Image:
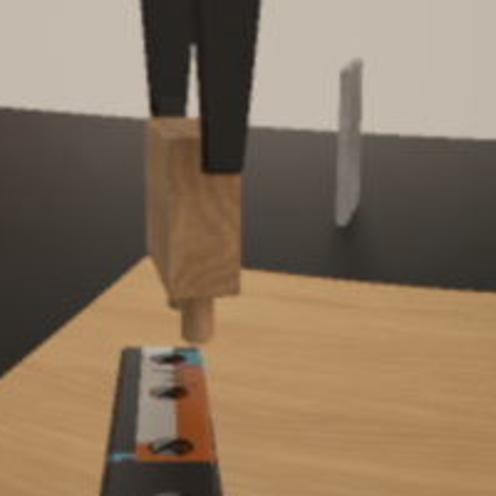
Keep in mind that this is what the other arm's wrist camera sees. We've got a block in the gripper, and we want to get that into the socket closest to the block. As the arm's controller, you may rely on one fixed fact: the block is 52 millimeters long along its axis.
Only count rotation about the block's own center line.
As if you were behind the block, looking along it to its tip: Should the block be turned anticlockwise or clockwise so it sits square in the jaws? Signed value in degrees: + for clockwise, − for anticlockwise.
-4
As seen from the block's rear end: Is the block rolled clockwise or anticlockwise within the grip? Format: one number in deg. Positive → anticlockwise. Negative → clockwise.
-4
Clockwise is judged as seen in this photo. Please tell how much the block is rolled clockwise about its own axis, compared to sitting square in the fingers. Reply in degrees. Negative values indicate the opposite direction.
4
